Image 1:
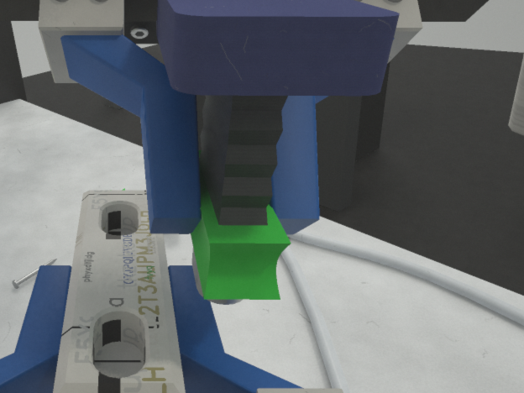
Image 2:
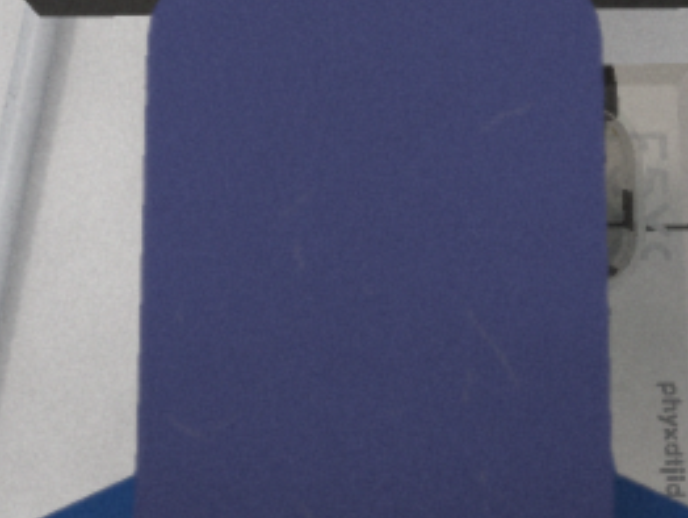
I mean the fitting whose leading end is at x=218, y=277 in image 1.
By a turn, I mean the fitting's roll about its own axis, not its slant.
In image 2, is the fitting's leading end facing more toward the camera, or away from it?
away
